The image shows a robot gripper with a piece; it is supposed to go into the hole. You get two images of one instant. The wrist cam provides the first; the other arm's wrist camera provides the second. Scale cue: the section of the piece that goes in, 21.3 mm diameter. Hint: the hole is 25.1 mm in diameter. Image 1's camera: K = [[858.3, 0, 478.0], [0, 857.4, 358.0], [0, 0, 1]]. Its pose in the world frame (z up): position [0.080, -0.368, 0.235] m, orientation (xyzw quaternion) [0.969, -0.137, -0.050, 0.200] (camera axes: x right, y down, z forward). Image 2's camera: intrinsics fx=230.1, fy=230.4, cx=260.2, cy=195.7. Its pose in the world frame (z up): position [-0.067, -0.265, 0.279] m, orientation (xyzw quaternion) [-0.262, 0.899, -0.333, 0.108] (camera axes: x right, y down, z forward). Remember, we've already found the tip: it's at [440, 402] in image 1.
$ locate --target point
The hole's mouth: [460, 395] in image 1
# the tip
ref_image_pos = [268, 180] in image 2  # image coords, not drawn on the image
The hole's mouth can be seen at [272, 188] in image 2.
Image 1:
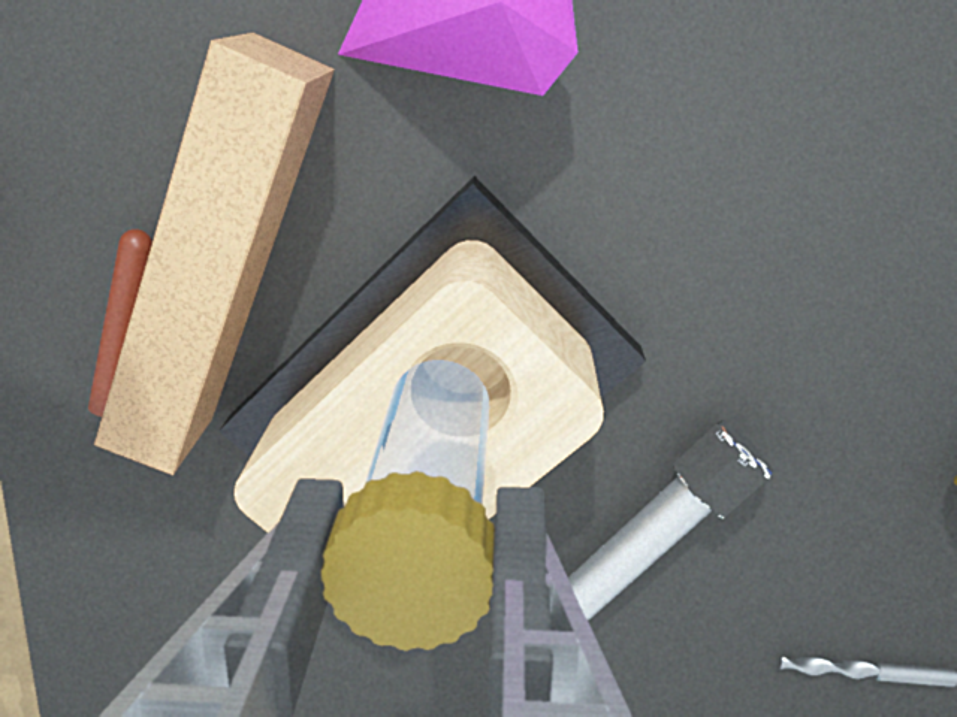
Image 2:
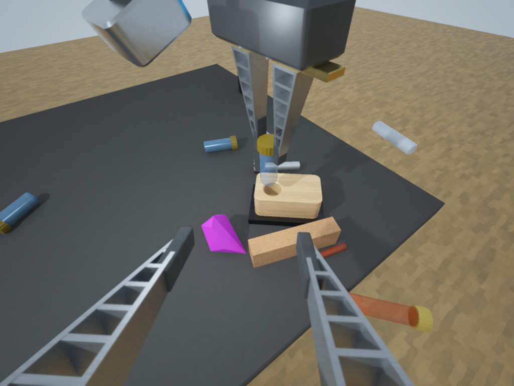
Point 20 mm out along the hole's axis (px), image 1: [454, 434]
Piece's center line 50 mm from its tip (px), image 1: [415, 539]
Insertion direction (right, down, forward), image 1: [0.04, -0.40, 0.92]
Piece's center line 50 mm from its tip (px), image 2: [269, 148]
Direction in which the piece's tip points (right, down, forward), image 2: [0.02, 0.65, 0.76]
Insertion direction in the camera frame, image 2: [0.02, 0.66, 0.75]
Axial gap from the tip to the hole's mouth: 24.0 mm
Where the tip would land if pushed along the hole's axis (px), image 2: [268, 192]
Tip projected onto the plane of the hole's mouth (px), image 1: [448, 358]
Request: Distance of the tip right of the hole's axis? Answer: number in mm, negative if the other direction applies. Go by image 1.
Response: -4.2
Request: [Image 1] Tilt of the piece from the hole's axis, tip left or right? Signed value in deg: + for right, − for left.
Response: 0
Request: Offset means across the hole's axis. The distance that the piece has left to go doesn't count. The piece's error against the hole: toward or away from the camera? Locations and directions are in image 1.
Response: Toward
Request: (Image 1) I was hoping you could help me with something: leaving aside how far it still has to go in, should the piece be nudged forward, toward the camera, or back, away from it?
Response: back
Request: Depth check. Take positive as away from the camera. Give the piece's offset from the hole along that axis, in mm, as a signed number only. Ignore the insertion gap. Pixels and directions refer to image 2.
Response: -8.8
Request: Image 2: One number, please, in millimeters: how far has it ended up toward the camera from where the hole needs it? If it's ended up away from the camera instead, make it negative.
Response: +8.8 mm
